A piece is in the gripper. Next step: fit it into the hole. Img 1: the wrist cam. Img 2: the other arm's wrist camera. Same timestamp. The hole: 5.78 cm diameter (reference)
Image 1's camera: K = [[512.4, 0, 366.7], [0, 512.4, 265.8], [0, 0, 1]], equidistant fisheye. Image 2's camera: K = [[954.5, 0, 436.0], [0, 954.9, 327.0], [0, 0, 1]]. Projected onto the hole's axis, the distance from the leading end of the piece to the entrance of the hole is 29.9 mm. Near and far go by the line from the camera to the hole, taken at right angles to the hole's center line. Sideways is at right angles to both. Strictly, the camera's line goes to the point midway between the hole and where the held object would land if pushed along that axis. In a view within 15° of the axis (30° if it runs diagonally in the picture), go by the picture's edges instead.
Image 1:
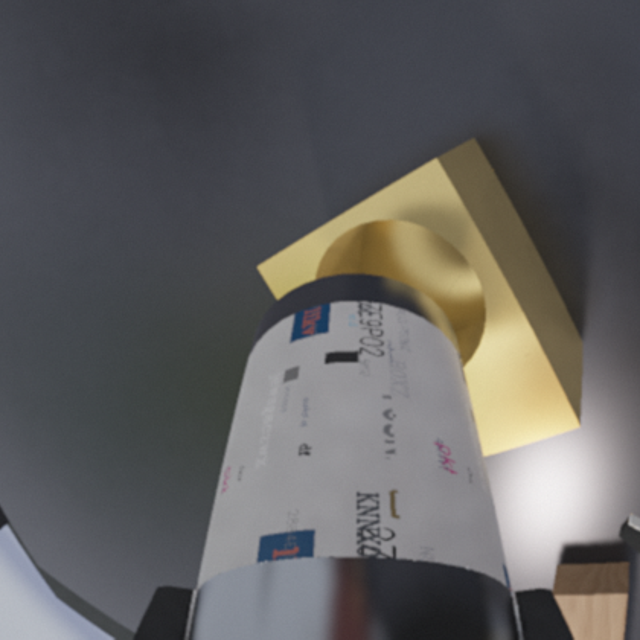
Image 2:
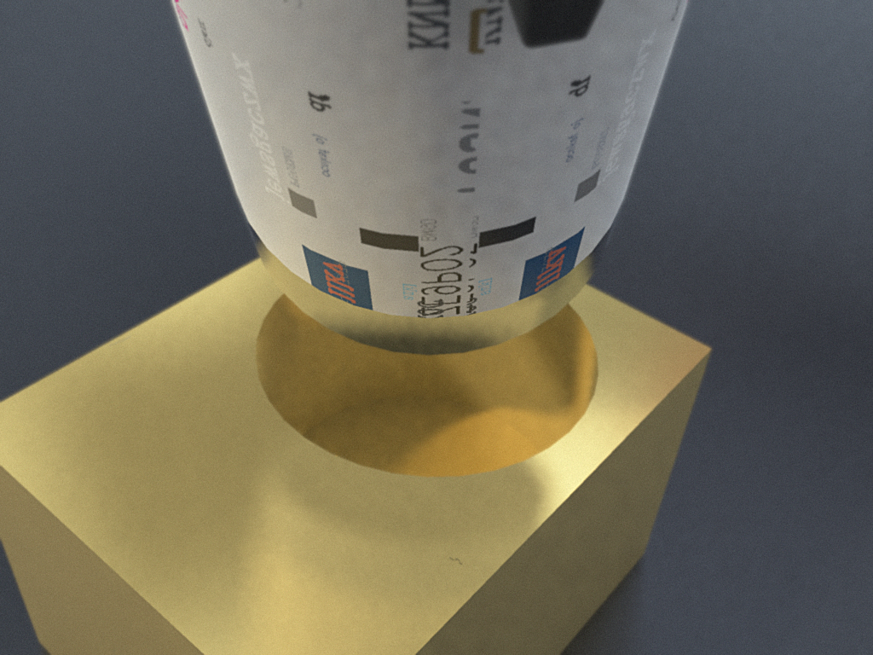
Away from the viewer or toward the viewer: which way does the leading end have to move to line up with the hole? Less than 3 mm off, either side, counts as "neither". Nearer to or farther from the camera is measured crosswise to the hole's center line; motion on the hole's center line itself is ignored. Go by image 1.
neither
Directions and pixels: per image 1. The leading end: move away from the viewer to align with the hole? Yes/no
No
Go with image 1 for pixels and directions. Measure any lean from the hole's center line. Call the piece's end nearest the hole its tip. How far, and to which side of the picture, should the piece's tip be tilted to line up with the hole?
24.3° to the right
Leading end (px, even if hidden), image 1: (355, 356)
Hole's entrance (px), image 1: (395, 308)
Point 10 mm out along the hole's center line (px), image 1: (384, 322)
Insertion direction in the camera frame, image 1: [0.37, -0.33, 0.87]
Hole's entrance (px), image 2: (428, 346)
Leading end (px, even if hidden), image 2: (431, 193)
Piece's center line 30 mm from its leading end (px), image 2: (430, 56)
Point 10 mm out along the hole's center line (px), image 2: (431, 300)
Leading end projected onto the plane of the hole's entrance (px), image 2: (421, 343)
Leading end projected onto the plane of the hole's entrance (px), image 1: (392, 310)
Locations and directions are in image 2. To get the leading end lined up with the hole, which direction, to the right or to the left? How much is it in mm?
Right, 1.3 mm
